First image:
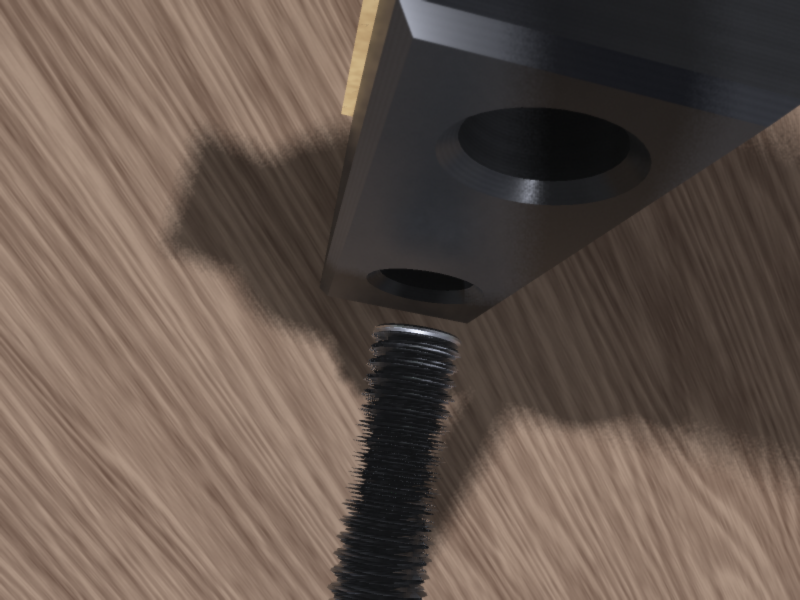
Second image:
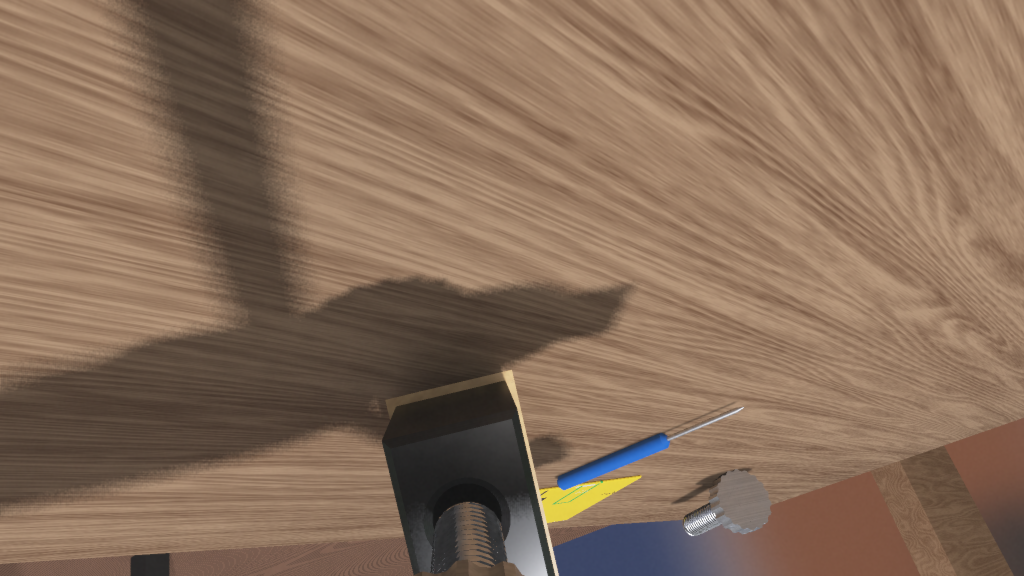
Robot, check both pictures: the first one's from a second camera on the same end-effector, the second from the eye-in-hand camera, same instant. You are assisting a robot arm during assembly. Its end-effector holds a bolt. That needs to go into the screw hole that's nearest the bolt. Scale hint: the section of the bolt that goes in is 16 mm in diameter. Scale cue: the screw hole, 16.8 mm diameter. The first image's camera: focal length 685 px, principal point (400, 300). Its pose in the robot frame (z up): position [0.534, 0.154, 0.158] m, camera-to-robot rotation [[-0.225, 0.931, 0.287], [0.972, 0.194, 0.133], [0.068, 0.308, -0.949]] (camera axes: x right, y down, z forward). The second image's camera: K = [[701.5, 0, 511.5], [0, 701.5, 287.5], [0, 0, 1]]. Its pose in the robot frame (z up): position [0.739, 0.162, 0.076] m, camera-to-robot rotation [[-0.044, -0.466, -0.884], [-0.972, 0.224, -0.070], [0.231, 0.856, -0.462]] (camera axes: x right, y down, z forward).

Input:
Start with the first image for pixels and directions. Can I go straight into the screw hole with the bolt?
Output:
Yes. It's lined up and straight, so push it straight in.
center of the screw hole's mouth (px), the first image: (424, 287)
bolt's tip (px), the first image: (417, 334)
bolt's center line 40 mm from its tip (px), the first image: (379, 578)
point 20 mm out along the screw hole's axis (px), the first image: (407, 400)
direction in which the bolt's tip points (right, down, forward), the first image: [0.16, -0.96, 0.24]
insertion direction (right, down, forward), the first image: [0.16, -0.96, 0.24]
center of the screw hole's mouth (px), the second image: (467, 520)
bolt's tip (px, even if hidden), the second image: (467, 534)
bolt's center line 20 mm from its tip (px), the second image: (469, 572)
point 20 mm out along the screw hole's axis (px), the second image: (468, 555)
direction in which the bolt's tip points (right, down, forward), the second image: [-0.08, -0.03, 1.00]
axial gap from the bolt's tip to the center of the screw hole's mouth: 8.4 mm
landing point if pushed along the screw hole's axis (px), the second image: (467, 520)
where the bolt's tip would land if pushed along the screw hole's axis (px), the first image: (424, 287)
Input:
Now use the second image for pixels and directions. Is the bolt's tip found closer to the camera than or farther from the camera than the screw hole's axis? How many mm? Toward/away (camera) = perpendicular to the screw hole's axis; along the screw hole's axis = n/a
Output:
0.0 mm
